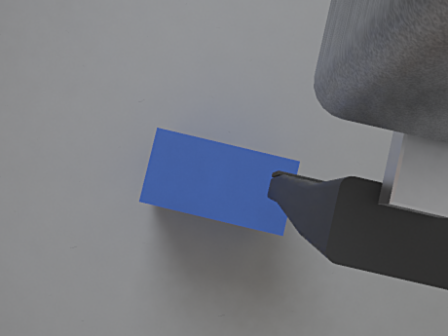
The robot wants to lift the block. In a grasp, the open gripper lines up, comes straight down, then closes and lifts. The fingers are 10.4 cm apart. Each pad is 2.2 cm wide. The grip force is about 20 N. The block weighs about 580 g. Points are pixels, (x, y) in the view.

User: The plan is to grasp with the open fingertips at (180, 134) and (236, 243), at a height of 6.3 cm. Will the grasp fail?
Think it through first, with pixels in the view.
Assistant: Way in: a finger hits the block at (166, 133).
Answer: Yes.
